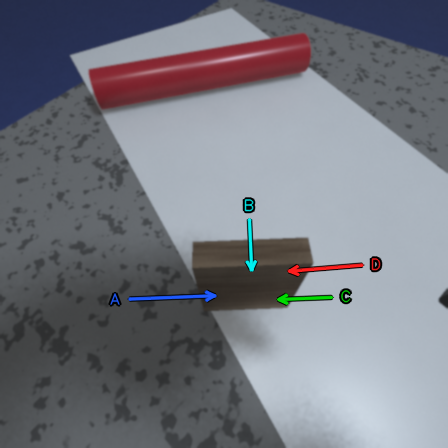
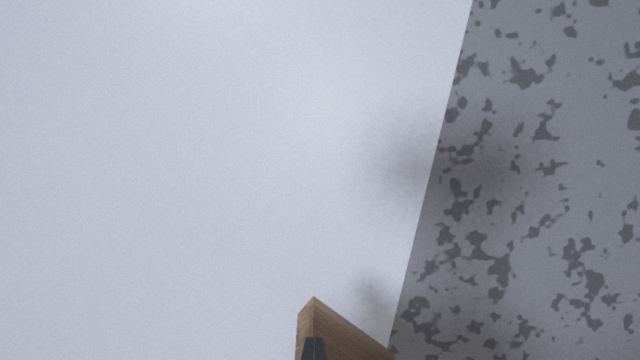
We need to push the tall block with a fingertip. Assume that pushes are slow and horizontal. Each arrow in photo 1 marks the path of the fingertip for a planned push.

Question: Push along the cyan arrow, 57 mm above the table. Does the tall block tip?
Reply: Yes.
